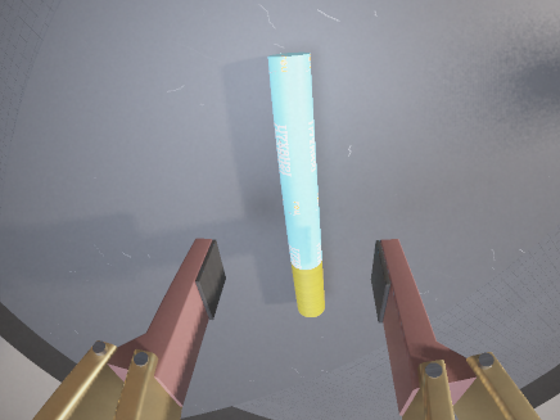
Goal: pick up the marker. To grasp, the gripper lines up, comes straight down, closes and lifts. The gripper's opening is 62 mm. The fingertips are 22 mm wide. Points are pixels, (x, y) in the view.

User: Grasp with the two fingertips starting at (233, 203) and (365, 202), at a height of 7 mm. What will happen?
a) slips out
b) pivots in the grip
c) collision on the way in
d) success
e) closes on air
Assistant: d
